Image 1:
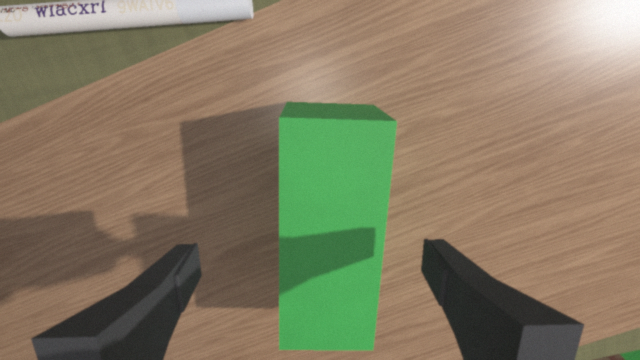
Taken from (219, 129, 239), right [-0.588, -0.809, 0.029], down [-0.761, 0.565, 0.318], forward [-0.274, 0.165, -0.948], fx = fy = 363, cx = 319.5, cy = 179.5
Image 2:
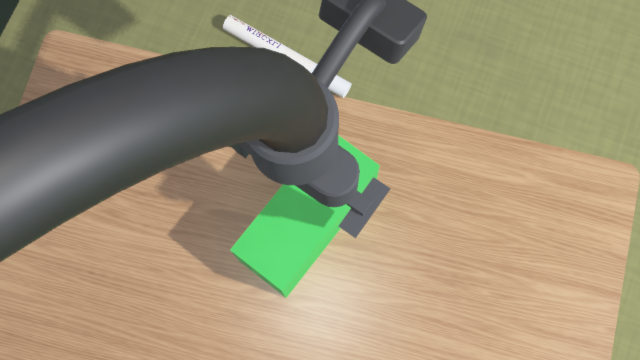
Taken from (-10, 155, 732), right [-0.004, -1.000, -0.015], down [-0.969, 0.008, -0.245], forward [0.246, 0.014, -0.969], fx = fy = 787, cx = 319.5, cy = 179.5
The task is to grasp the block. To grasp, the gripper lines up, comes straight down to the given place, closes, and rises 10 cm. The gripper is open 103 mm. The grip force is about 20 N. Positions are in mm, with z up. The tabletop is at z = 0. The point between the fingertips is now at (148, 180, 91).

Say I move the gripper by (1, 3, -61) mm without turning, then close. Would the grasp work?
Yes

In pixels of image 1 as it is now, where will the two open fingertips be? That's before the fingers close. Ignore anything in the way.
(223, 208) and (388, 206)

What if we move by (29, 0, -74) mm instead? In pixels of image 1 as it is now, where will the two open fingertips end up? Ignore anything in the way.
(202, 166) and (364, 163)

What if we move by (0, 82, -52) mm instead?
(125, 284) and (288, 281)

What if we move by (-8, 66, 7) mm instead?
(103, 350) and (318, 344)

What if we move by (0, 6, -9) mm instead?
(195, 256) and (406, 252)
